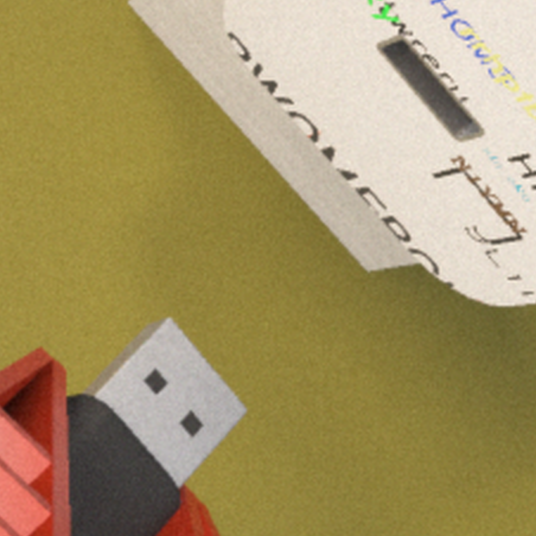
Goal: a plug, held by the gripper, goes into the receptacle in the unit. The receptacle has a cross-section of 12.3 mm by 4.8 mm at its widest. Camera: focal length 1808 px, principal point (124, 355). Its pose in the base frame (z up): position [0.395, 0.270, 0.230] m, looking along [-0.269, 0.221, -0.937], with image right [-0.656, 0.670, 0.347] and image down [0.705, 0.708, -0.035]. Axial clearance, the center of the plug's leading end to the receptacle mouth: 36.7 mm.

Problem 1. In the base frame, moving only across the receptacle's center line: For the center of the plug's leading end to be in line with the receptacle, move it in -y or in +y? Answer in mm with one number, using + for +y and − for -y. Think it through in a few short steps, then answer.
Move right ≈ -1.5 mm, along [0.00, 0.97, 0.26]
Move away from the camera ≈ -2.7 mm, along [0.00, 0.26, -0.97]
y: -1.5 × 0.97 + -2.7 × 0.26 = -2.2 mm
=> -2.2
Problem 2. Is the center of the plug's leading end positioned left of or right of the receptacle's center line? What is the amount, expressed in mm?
Right, 1.5 mm
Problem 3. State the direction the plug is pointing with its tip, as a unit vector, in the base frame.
[-0.98, 0.06, -0.18]
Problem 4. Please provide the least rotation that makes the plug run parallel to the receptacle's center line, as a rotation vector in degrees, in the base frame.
[0, 11, 3]
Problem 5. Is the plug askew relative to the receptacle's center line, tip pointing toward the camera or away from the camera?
Away
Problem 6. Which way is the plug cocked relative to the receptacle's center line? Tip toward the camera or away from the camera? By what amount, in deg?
Away, 11°
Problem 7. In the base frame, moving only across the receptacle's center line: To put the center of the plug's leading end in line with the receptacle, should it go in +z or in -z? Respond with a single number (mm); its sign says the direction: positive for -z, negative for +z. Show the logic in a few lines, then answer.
Move right ≈ -1.5 mm, along [0.00, 0.97, 0.26]
Move away from the camera ≈ -2.7 mm, along [0.00, 0.26, -0.97]
z: -1.5 × 0.26 + -2.7 × -0.97 = 2.2 mm
=> -2.2
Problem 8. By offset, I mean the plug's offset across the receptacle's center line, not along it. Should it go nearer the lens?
Yes
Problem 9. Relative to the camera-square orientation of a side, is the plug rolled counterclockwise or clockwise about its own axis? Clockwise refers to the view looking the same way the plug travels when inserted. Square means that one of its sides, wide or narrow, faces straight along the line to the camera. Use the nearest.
Clockwise
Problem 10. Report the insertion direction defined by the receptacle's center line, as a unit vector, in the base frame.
[-1.00, 0.00, 0.00]
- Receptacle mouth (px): (430, 89)
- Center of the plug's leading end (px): (198, 366)
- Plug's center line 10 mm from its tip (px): (133, 436)
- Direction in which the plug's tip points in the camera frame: [0.62, -0.65, 0.45]
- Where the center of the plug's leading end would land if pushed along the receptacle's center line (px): (433, 109)
